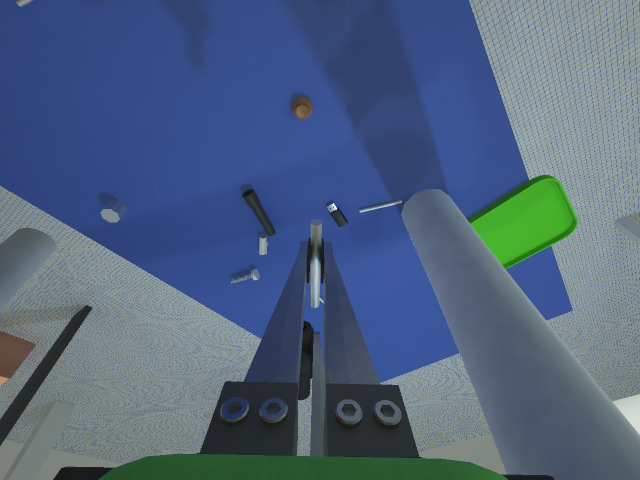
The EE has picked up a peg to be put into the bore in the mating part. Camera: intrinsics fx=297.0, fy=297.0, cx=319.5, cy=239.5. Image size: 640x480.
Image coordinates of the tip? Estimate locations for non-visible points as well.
(314, 304)
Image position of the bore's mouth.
(301, 326)
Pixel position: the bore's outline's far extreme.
(301, 323)
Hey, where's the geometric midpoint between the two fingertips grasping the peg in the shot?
(315, 248)
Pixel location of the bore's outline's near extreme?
(301, 329)
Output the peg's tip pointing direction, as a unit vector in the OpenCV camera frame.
[-0.02, 0.77, 0.63]
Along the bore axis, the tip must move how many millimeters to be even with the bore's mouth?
10 mm
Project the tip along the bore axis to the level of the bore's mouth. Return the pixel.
(314, 317)
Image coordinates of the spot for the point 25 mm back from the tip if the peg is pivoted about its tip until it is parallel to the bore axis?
(315, 268)
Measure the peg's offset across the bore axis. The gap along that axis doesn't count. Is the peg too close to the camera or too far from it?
Too far
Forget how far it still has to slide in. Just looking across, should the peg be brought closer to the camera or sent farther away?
closer
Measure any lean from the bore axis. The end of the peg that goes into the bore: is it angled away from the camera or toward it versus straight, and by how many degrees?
Away from the camera, 16.3°
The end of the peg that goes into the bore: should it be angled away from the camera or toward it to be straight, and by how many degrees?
Toward the camera, 16.3°
